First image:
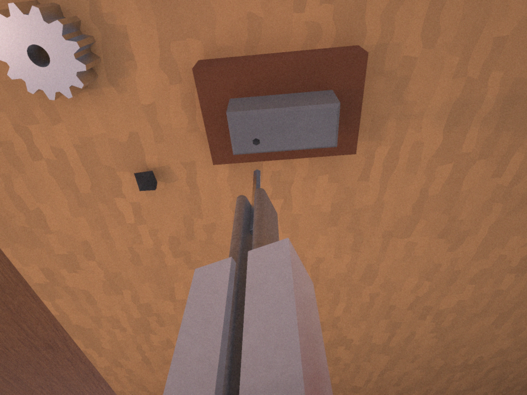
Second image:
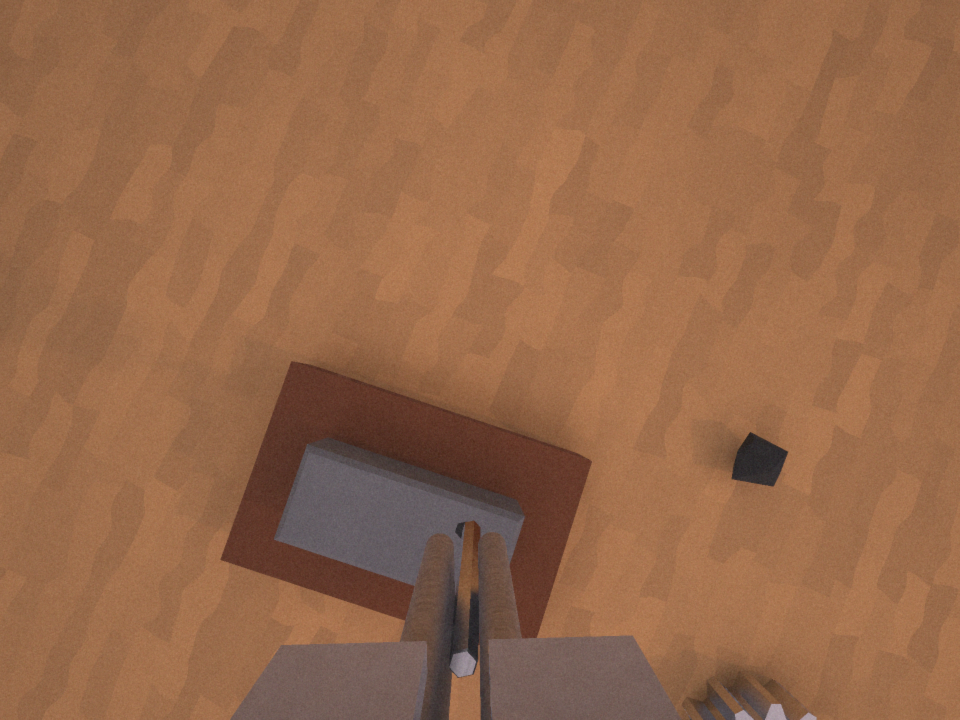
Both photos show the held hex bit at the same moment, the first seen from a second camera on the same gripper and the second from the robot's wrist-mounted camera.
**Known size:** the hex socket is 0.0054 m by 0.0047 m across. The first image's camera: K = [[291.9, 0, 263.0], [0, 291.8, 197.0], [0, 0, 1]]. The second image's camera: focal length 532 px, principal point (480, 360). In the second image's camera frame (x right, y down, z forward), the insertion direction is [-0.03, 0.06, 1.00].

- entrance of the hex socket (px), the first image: (256, 141)
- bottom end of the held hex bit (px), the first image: (257, 172)
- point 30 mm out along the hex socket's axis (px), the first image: (255, 165)
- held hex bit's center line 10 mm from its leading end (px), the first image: (256, 180)
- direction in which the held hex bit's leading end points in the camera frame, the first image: [0.00, -0.53, 0.85]
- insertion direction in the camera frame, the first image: [0.00, -0.61, 0.80]
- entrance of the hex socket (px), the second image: (463, 530)
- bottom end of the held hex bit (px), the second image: (471, 528)
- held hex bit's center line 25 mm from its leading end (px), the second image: (468, 570)
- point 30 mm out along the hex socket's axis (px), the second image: (463, 561)
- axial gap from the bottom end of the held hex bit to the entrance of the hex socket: 26 mm
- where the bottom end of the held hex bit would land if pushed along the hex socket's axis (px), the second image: (470, 506)
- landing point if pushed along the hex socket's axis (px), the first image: (257, 151)
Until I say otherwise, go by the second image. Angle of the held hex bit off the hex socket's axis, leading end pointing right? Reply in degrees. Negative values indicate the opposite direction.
2
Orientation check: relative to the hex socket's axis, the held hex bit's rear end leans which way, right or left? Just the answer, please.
left
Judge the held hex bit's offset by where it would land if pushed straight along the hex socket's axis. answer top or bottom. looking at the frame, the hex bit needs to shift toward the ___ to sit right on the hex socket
bottom
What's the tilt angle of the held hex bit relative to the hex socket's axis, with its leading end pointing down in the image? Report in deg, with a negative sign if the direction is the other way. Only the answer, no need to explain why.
-5
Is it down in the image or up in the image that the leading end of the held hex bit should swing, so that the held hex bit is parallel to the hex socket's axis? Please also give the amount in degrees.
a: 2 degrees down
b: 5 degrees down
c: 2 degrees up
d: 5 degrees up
b
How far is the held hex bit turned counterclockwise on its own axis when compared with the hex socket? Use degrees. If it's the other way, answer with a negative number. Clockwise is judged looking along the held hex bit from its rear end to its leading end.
1
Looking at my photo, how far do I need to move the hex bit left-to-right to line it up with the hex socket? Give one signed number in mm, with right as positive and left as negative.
-2 mm
